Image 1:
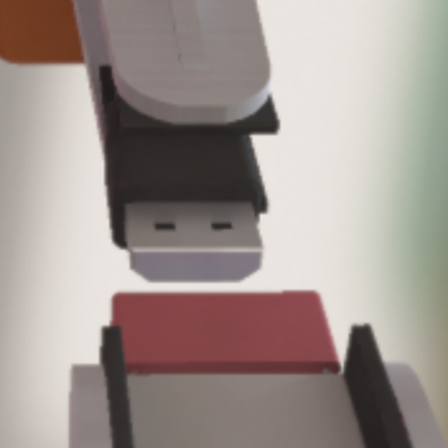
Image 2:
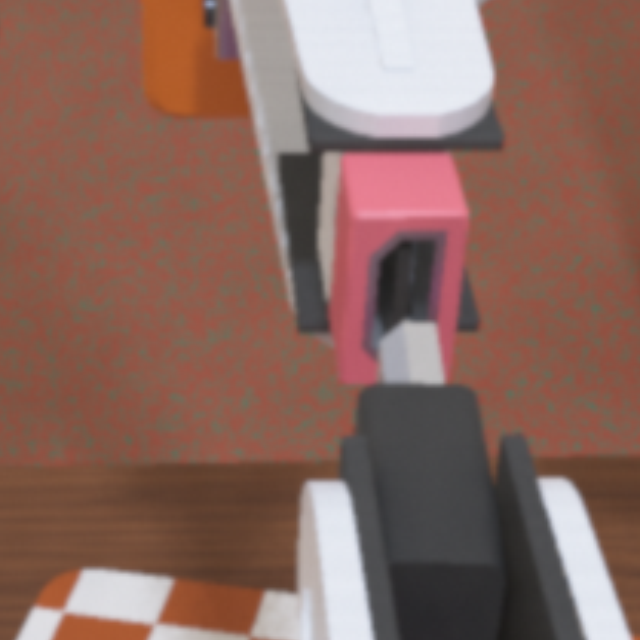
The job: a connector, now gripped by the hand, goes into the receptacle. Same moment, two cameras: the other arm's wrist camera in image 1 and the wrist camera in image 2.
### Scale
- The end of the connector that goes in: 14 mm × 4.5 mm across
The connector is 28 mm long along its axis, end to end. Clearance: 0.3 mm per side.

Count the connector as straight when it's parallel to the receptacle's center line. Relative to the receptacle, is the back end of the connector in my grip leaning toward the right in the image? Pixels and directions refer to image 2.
No

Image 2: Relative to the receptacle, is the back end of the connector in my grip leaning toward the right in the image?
No

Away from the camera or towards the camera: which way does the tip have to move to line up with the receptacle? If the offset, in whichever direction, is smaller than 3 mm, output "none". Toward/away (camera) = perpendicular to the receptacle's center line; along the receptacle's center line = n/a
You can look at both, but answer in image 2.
none

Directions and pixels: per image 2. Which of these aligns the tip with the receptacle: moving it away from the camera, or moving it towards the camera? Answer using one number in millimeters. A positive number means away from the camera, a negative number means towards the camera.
0.4

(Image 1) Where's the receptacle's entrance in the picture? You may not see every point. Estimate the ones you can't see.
x=211, y=329

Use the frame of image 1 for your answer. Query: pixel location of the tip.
x=196, y=266

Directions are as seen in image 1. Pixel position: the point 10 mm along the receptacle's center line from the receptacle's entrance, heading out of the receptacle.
x=199, y=264

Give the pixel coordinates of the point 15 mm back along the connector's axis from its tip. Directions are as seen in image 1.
x=180, y=188

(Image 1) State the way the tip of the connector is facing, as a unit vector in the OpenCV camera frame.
[0.02, 0.52, -0.85]

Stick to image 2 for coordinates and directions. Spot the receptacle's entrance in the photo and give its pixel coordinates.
x=402, y=302

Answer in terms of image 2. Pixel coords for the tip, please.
x=401, y=383

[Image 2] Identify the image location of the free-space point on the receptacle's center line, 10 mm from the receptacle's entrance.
x=417, y=373

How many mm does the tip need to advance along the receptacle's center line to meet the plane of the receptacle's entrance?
11.4 mm

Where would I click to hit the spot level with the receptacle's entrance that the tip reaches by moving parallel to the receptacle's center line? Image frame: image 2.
x=385, y=303

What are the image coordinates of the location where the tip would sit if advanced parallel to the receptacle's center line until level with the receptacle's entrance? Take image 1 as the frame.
x=210, y=341
